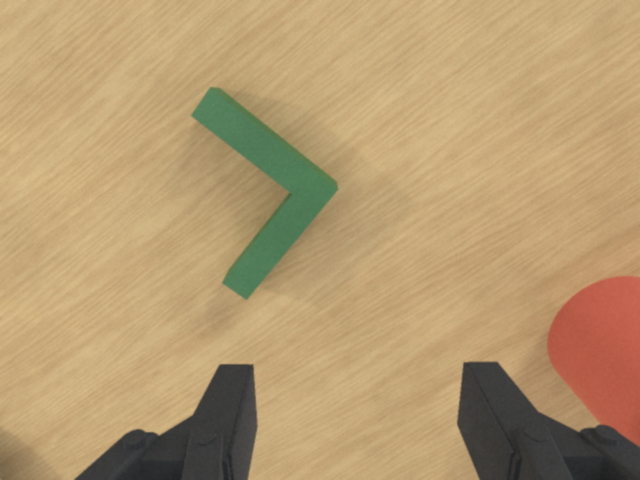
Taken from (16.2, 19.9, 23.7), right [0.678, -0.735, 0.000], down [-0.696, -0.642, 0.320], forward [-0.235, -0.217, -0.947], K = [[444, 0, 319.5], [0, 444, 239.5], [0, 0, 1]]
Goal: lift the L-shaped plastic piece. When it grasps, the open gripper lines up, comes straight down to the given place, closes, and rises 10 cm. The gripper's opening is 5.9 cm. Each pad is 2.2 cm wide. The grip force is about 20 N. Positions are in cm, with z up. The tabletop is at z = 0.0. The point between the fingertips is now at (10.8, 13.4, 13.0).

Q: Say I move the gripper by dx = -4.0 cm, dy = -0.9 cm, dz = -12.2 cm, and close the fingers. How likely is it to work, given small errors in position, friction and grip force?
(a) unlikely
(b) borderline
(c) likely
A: a

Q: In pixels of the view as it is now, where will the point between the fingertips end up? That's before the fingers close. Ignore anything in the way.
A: (303, 309)

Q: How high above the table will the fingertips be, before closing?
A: 0.8 cm
